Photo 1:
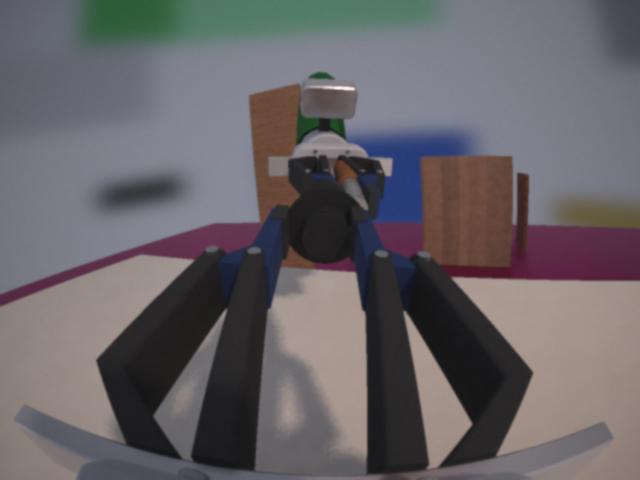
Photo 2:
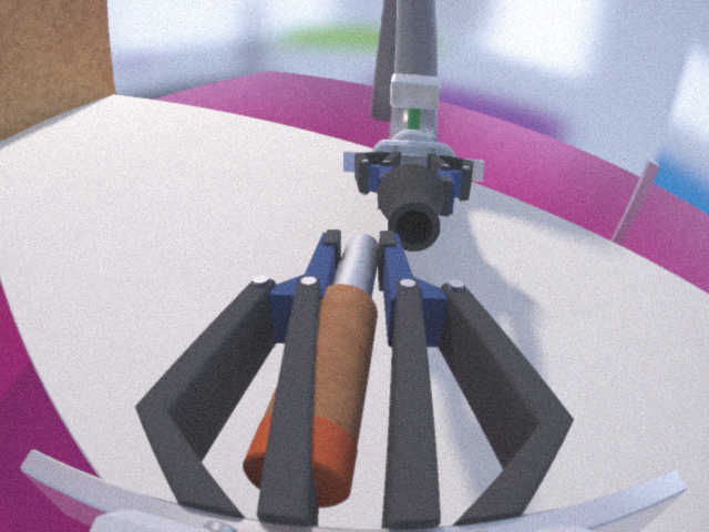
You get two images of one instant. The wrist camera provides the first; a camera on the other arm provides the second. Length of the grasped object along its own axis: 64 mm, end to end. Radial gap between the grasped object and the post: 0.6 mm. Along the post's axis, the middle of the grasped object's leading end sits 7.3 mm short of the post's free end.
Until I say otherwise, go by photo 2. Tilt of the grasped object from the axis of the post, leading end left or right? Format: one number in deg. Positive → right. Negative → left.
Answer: 1.1

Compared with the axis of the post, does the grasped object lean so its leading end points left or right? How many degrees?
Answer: right, 1.1°

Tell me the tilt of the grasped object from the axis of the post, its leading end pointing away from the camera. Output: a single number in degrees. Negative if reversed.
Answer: 1.4

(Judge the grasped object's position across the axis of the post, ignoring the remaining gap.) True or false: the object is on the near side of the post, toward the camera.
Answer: True

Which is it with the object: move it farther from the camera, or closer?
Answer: Move it farther from the camera, 10.9 mm.
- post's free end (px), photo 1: [356, 208]
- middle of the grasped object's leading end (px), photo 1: [323, 197]
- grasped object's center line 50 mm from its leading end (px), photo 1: [325, 227]
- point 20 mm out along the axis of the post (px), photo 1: [359, 220]
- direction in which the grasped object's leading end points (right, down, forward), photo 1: [-0.02, -0.41, 0.91]
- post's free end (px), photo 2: [363, 249]
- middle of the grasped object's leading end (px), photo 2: [414, 227]
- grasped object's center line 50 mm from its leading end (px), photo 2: [410, 197]
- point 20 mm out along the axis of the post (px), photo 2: [367, 234]
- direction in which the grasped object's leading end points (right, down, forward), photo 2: [-0.12, 0.46, -0.88]
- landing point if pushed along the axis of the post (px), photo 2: [414, 233]
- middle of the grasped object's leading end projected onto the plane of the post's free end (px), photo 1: [323, 194]

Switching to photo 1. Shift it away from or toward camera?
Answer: Away

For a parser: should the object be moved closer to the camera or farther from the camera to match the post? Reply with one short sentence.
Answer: It should be moved farther from the camera.

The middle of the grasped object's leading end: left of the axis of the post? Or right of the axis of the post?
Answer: left

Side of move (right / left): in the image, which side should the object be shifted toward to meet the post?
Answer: Right
